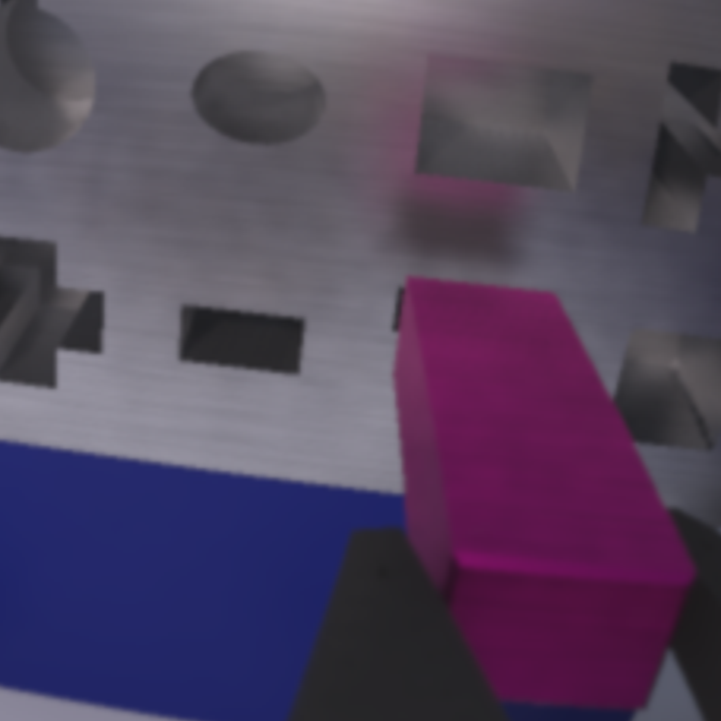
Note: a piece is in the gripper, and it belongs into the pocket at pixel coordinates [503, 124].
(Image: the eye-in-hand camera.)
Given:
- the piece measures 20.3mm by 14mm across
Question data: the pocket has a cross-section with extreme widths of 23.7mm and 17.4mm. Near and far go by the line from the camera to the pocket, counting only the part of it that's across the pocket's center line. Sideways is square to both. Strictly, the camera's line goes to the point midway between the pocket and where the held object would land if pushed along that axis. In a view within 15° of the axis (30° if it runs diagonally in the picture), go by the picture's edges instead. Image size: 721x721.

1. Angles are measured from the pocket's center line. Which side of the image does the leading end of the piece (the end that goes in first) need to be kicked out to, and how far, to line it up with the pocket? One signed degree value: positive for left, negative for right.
-3°

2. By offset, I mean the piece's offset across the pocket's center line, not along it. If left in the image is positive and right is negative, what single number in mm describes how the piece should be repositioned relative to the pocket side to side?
-11.7 mm

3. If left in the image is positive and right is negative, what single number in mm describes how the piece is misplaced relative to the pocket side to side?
+11.7 mm

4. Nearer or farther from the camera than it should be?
farther

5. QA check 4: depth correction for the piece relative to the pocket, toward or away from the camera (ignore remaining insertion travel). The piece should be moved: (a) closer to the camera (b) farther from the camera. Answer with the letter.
a

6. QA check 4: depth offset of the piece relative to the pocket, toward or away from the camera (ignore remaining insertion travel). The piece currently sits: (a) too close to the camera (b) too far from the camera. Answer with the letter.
b

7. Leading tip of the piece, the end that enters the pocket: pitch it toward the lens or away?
Toward the lens

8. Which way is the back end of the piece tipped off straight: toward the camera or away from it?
The back end is tipped toward the camera.

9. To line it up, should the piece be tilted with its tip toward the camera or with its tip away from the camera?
Tilt it 5° with its tip toward the camera.
